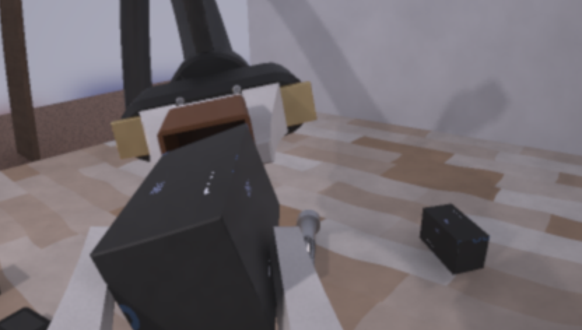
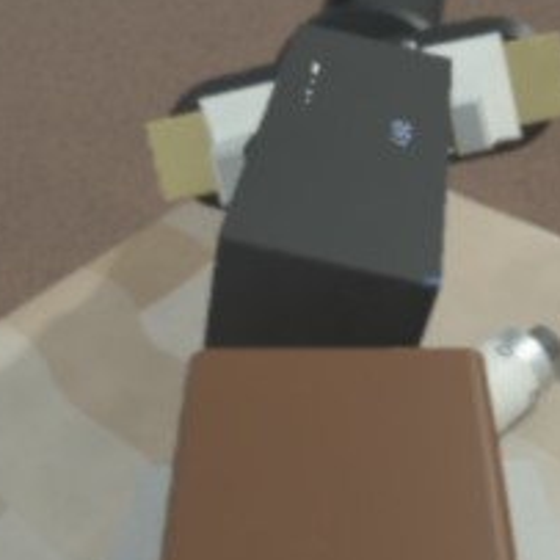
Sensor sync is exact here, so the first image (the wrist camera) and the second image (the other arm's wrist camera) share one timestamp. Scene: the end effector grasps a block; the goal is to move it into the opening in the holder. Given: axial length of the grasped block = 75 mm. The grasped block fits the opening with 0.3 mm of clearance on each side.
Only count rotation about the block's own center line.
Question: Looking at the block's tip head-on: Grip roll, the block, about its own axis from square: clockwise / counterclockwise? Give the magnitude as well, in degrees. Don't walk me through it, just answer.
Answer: clockwise, 24°
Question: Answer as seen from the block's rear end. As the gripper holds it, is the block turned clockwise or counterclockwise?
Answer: counterclockwise
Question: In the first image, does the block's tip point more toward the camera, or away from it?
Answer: away
